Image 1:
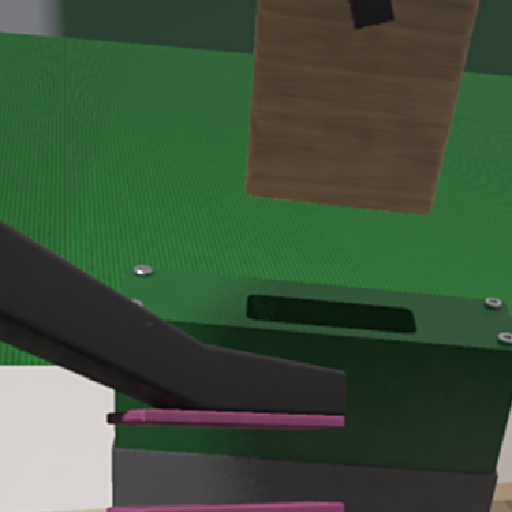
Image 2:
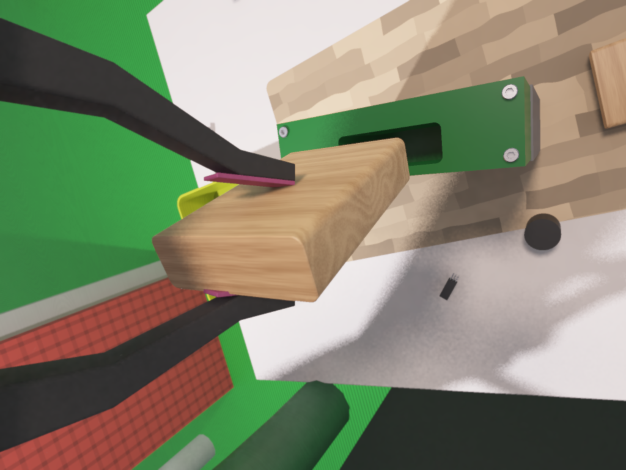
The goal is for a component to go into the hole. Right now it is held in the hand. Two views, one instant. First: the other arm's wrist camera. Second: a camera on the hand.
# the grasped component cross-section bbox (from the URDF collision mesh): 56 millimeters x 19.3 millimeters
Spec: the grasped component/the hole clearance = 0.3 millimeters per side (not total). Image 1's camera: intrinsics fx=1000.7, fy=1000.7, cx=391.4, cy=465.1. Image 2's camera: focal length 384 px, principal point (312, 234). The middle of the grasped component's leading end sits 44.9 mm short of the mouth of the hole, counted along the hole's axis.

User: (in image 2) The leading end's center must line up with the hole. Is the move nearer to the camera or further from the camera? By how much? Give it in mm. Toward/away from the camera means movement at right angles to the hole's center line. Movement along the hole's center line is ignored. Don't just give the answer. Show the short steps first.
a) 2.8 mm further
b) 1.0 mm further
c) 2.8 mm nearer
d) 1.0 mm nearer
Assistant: Image 2: leading end at (344, 167), hole at (386, 149)
Image 1: leading end at (339, 187), hole at (331, 313)
Let g be the gap along the axis, d the offset away from image 2's camera, and s the offset downward in image 2
s ≈ 5.4 mm
In image 2 it looks 18.6 mm out along the axis: 0.36 g + 0.93 d - 0.03 s = 18.6
In image 1 it looks 37.9 mm out along the axis: 0.9 g - 0.05 d - 0.43 s = 37.9
Solving: g = 44.8 mm, d = 2.8 mm
Answer: c
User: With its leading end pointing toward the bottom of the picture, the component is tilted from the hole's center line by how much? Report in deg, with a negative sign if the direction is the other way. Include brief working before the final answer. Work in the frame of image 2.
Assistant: Leading end at (344, 167)
50 mm back along its center line: (285, 216)
If it were straight, that would be at (276, 179)
The difference has a component of 38.5 px toward the bottom of the picture
At about 2.99 px/mm, that's 38.5 / 2.99 = 12.9 mm
Its back end leans asin(12.9 / 50) = 15° that way, so its leading end points toward the top of the picture
Answer: -15
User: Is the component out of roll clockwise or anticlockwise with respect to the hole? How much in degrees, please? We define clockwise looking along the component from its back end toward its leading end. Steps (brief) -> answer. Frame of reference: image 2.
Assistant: Across its leading end, its midline runs from (339, 145) to (349, 187)
Matched to the hole, that would run from (339, 145) to (349, 187)
So it's rolled about 0°
Answer: 0 deg
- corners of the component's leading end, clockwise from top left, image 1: (247, 159), (427, 180), (431, 216), (244, 196)
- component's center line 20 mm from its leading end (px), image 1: (347, 129)
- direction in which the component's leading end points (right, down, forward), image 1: [-0.16, 0.64, 0.75]
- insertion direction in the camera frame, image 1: [-0.14, 0.82, 0.56]
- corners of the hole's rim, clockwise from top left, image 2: (337, 137), (440, 121), (443, 162), (341, 172)
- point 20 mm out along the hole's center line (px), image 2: (371, 150)
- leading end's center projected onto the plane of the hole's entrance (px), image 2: (382, 160)
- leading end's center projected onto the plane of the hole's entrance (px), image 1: (323, 320)
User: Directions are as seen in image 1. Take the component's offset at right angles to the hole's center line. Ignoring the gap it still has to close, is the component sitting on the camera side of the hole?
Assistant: Yes
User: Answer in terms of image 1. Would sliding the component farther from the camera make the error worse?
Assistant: No
